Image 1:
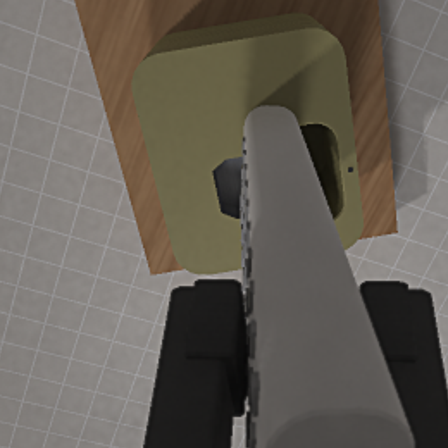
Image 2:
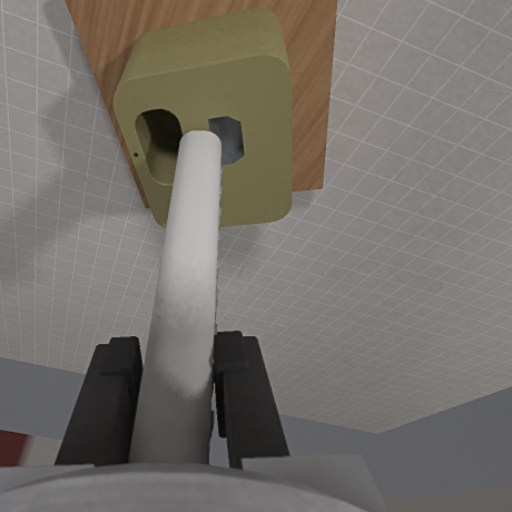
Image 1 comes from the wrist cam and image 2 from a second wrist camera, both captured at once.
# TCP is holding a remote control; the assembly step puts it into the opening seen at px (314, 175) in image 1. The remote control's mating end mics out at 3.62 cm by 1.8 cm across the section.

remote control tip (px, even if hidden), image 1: (269, 157)
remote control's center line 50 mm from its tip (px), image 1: (279, 220)
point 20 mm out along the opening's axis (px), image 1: (322, 198)
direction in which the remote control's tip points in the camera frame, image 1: [-0.08, -0.38, 0.92]
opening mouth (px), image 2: (163, 150)
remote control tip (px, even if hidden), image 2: (199, 166)
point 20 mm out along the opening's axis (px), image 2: (158, 179)
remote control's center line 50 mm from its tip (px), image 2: (191, 249)
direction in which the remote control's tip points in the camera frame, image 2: [0.09, -0.77, 0.63]
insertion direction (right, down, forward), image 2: [0.09, -0.77, 0.63]
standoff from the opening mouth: 1.2 mm
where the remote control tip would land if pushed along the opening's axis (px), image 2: (199, 165)
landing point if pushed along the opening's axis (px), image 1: (269, 156)
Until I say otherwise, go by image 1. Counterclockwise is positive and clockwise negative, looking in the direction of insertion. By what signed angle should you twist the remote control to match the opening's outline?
+12°
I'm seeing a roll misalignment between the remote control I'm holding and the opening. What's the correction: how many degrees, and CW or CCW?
12° CCW
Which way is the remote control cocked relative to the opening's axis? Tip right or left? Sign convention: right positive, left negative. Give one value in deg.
0
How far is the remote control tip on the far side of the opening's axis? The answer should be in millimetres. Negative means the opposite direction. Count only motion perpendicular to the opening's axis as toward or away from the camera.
-11.3
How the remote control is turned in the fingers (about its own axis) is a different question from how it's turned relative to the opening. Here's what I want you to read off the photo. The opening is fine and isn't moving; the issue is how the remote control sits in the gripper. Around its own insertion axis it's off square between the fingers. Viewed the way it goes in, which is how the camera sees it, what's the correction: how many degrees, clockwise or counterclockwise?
4 degrees counterclockwise
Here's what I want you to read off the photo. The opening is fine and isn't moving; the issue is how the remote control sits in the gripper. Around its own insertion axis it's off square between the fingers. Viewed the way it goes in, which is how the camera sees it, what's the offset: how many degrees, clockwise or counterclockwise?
4 degrees clockwise
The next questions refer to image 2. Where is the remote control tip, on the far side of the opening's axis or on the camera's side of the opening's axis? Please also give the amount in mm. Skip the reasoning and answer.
far side, 4.5 mm
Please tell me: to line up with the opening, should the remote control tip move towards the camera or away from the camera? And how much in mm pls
towards, 4.5 mm
